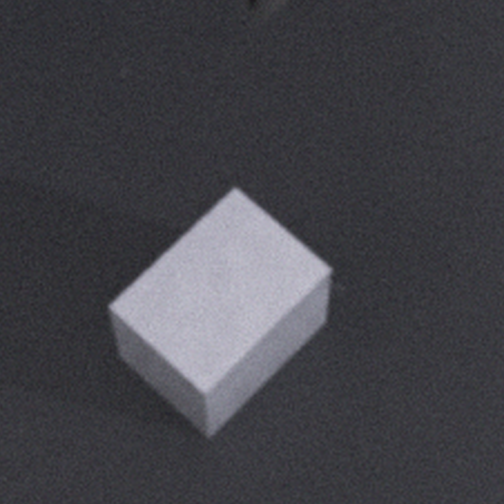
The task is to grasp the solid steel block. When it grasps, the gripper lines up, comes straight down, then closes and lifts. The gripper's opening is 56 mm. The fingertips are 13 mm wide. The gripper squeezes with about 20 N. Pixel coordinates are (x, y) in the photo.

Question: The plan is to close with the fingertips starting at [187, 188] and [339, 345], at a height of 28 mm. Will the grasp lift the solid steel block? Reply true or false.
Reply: true
